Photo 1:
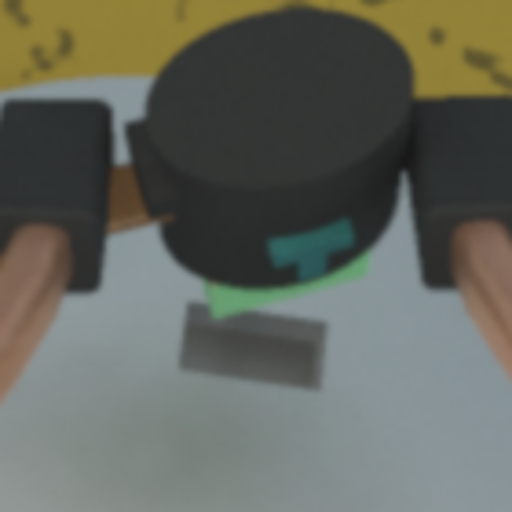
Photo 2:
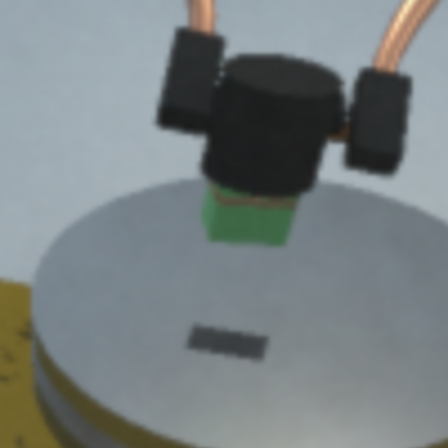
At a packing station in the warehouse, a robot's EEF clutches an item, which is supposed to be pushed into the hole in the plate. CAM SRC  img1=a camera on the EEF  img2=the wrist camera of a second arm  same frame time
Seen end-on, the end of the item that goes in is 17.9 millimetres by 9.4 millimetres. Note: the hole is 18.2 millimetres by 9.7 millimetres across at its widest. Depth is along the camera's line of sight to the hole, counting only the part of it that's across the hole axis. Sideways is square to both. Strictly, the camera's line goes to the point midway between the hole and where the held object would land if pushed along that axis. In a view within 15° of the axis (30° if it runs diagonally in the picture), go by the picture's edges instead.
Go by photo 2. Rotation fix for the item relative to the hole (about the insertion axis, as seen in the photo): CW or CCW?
CW
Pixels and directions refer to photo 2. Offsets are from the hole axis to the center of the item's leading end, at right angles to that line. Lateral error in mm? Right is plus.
2 mm
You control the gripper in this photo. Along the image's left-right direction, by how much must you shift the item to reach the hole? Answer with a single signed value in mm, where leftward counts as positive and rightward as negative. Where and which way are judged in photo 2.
+2 mm
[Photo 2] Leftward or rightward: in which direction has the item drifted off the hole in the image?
Rightward
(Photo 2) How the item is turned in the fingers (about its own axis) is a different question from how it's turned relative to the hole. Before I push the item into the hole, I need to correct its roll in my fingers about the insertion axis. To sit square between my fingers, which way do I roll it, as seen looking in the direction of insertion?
Clockwise
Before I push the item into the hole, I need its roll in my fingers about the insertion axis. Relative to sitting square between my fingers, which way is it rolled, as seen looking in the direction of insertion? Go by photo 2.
Counterclockwise
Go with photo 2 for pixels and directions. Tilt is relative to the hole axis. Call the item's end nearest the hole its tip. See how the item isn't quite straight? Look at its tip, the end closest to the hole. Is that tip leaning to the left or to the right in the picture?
Left
